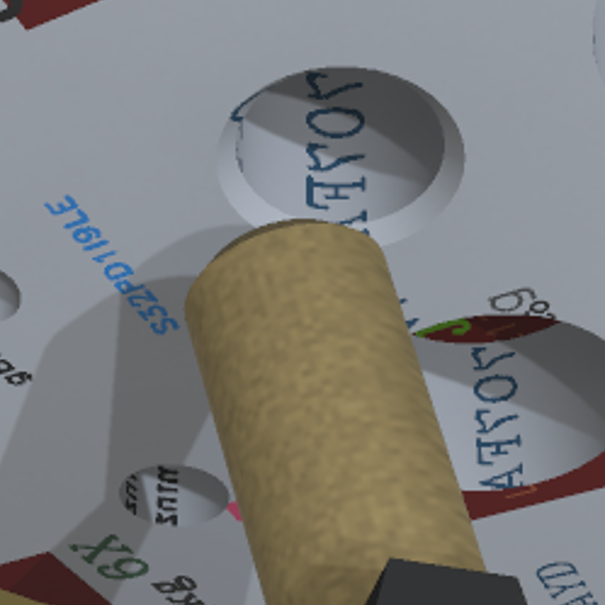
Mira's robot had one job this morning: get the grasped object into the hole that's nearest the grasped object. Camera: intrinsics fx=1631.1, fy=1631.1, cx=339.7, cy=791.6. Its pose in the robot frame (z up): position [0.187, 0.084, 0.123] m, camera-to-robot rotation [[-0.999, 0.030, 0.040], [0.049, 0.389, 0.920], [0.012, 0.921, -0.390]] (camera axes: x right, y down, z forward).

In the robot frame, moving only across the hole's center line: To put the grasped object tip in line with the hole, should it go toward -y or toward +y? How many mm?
+y, 1.8 mm
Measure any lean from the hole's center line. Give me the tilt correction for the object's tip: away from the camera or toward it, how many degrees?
Away from the camera, 7°
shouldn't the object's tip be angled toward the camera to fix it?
no
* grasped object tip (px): (278, 269)
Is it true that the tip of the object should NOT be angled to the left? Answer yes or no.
yes
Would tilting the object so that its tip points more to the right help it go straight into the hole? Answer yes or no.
yes
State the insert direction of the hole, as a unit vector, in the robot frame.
[0.00, 0.00, -1.00]
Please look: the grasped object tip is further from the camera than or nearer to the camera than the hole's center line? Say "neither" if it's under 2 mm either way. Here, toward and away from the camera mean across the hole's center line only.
neither
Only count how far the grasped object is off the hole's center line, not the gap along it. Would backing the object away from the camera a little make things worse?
No
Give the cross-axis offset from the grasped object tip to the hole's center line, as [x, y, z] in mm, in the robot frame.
[-4.8, 1.8, 0.0]
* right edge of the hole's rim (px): (445, 165)
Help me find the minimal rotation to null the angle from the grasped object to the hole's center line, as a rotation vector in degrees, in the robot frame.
[7, 14, 0]
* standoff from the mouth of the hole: 11.7 mm
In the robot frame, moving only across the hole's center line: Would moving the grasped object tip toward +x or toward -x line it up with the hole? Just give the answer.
-x
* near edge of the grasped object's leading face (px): (279, 221)
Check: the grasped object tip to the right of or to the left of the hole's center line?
left
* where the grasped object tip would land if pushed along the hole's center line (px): (279, 151)
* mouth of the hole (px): (340, 165)
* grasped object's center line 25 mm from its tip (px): (366, 558)
